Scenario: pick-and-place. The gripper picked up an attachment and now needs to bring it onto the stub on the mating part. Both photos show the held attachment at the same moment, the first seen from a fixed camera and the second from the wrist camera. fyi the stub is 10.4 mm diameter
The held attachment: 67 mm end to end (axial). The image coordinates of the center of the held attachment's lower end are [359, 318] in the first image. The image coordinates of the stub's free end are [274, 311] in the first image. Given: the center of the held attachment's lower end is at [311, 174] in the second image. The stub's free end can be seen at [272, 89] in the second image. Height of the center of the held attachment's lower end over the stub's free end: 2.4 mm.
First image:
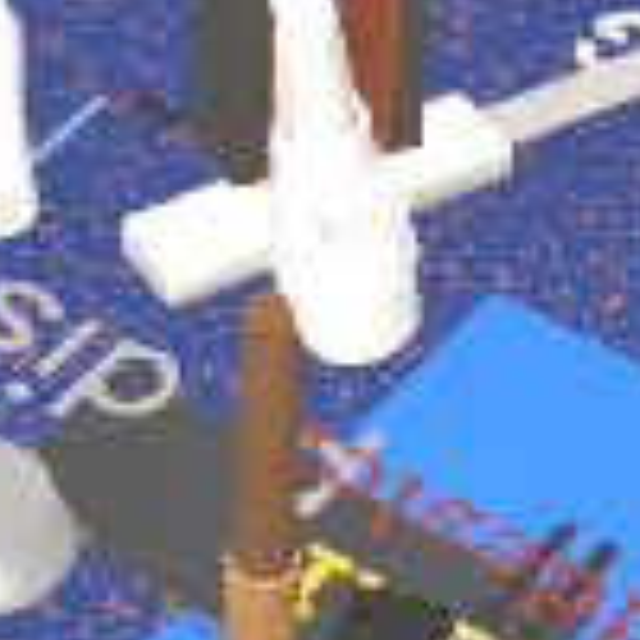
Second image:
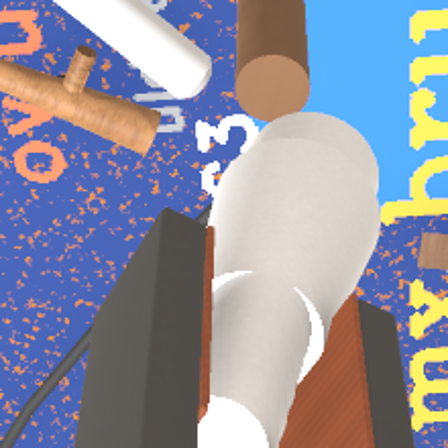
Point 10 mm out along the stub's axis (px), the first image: [276, 263]
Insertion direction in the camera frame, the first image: [-0.01, 0.84, 0.54]
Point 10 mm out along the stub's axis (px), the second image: [273, 125]
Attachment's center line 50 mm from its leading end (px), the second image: [242, 364]
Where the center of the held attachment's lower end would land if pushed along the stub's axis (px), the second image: [310, 165]
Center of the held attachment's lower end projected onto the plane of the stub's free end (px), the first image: [358, 329]
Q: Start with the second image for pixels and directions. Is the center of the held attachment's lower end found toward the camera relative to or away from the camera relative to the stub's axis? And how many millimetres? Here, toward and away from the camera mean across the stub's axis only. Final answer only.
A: Away, 12.6 mm
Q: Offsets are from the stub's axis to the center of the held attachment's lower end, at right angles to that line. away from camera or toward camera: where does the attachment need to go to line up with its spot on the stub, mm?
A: toward camera, 12.6 mm
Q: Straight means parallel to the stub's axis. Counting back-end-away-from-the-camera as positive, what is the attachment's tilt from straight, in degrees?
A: -7 degrees
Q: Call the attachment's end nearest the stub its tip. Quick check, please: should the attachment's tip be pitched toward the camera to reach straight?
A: Yes
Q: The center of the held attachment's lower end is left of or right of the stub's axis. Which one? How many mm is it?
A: Right, 5.0 mm
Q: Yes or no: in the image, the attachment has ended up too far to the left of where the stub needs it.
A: No
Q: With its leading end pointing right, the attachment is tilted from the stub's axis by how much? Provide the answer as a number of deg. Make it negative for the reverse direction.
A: +10
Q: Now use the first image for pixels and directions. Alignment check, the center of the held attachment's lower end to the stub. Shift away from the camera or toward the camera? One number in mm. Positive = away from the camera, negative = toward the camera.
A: +2.8
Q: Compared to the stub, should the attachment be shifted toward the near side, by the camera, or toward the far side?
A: Toward the far side, 2.8 mm.
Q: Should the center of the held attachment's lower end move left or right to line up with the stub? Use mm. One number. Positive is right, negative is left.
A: -13.2
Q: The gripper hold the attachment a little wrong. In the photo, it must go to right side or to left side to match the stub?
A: Left side
